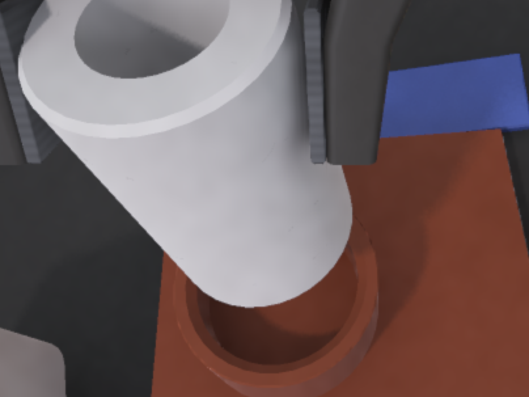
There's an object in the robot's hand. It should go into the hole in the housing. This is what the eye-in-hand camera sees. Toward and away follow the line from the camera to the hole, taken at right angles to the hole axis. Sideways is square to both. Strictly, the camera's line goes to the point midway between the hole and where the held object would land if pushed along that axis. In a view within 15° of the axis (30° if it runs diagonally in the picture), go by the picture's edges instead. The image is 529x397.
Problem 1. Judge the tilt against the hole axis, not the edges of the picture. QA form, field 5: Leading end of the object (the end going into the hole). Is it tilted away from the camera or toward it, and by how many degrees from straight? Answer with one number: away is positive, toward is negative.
-6.4°
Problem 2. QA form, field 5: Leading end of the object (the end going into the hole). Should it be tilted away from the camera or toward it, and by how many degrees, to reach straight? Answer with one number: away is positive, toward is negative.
6.4°
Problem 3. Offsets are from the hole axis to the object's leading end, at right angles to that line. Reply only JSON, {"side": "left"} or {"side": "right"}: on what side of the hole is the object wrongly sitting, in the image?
{"side": "right"}
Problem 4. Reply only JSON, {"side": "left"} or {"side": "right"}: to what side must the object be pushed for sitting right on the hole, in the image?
{"side": "left"}
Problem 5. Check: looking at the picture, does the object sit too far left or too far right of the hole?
Too far right
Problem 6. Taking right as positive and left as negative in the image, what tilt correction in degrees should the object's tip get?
-3.9°
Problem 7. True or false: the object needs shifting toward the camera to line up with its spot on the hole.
True
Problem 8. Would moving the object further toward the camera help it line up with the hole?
Yes
